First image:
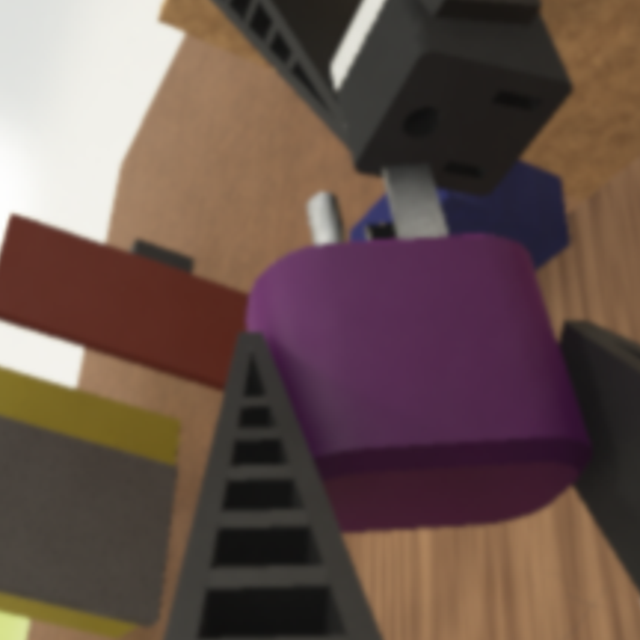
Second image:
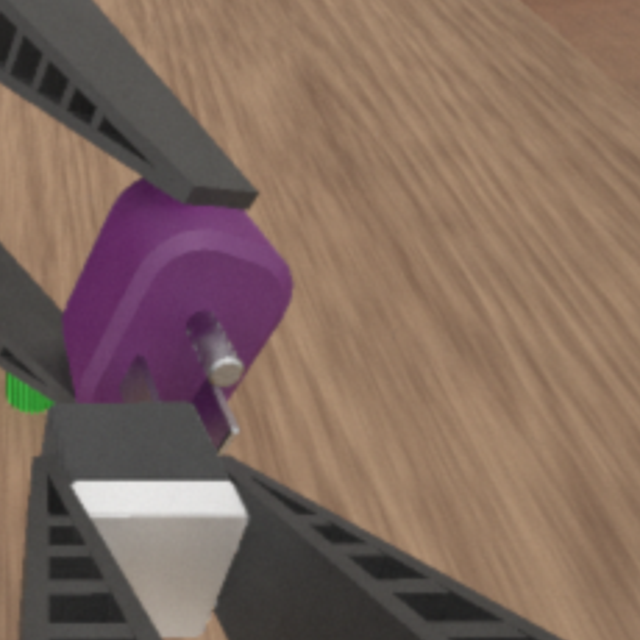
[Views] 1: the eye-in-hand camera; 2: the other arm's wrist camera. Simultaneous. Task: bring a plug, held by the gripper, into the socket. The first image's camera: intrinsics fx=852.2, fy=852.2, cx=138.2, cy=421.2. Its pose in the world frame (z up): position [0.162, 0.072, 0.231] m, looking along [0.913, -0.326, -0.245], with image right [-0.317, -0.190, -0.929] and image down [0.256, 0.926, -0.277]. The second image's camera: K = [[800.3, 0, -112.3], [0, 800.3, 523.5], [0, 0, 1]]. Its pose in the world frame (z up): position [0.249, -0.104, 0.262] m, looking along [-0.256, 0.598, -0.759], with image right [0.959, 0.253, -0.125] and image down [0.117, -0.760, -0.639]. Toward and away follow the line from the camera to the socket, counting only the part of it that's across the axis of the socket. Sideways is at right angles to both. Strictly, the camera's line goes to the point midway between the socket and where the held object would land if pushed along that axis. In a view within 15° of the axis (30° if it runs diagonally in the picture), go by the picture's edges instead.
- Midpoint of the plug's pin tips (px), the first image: [361, 198]
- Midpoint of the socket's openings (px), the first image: [458, 130]
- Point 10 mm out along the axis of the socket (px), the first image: [474, 179]
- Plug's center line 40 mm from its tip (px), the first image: [412, 434]
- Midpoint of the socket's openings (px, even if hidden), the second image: [108, 467]
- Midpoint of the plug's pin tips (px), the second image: [204, 407]
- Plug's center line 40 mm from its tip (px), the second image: [155, 294]
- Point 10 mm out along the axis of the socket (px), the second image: [95, 429]
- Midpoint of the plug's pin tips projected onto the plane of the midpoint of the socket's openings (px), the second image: [209, 417]
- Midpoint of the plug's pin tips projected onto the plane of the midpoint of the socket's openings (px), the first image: [358, 187]

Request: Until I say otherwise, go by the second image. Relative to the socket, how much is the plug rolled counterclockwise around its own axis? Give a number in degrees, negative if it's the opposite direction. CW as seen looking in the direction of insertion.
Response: +16

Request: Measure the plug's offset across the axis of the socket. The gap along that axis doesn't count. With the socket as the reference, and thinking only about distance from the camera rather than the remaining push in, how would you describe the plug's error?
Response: Closer to the camera than the target

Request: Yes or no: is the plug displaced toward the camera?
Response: Yes

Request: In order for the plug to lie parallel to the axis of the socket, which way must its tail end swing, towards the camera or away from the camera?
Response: Towards

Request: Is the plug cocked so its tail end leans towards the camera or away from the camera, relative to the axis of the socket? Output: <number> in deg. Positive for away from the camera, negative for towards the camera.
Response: +4

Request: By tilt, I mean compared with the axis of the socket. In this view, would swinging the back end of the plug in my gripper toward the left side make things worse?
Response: No

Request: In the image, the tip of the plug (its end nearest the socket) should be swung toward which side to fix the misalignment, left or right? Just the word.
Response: right

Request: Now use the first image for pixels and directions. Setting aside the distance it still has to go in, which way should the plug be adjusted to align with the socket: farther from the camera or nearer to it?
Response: Nearer

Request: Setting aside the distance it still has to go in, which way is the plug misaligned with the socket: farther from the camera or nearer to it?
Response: Farther
